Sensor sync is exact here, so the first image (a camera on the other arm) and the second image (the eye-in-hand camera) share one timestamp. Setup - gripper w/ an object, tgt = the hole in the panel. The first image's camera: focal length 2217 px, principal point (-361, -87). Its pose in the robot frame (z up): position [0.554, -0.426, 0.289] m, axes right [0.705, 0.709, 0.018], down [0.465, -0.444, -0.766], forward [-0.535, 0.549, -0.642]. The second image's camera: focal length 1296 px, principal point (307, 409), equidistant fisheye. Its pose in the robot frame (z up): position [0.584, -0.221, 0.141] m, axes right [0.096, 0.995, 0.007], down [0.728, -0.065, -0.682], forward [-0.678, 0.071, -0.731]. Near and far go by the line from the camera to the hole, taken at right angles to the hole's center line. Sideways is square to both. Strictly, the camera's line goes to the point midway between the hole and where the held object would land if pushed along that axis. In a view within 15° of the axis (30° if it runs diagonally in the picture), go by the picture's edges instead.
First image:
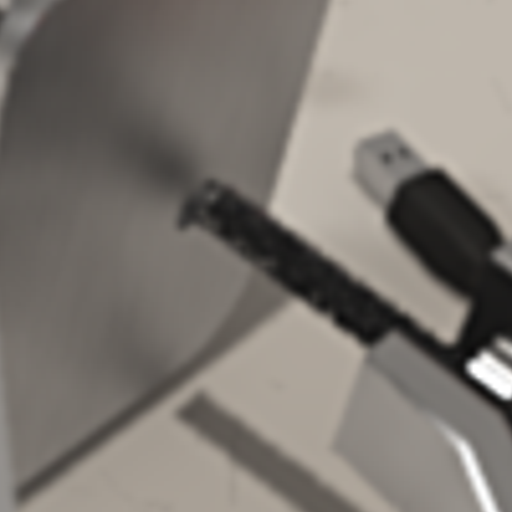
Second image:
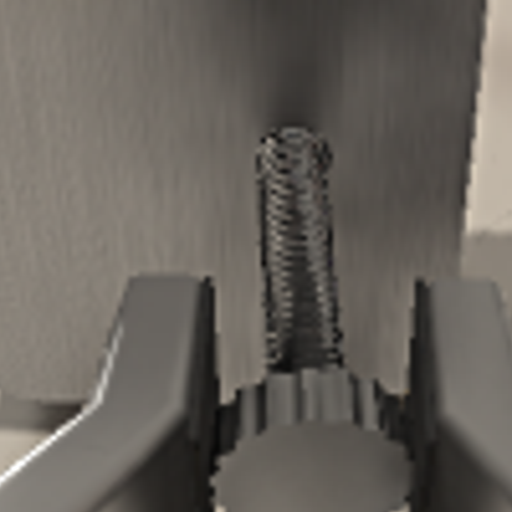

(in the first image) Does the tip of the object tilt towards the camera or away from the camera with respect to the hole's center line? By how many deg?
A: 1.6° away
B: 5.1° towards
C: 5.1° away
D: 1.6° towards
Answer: B

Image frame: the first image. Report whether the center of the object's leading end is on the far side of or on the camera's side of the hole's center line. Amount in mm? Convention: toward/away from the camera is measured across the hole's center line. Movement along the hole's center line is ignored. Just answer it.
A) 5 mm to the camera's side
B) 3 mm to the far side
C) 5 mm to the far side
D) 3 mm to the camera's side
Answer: D

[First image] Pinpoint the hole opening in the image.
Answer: (197, 204)

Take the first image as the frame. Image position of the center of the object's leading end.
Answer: (213, 203)

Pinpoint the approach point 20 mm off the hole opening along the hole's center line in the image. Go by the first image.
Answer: (307, 288)

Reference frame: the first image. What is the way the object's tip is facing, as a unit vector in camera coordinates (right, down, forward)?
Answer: [-0.67, -0.53, 0.52]

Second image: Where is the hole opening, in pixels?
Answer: (294, 158)

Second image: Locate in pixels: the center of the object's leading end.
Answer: (289, 151)

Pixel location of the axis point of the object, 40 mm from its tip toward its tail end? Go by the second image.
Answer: (308, 416)

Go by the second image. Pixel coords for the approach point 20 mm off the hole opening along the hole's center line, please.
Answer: (290, 266)

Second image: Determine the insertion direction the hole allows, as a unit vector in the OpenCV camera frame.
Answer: [0.01, -0.73, 0.68]

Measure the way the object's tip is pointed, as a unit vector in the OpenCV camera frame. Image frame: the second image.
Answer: [-0.05, -0.77, 0.64]

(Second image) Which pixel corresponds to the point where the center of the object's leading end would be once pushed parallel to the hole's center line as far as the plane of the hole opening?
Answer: (290, 138)

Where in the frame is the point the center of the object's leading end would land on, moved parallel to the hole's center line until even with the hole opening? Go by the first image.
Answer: (198, 192)

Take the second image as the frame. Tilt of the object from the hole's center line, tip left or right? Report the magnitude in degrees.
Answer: left, 4.1°

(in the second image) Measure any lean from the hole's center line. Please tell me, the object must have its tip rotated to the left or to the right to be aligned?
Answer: To the right.
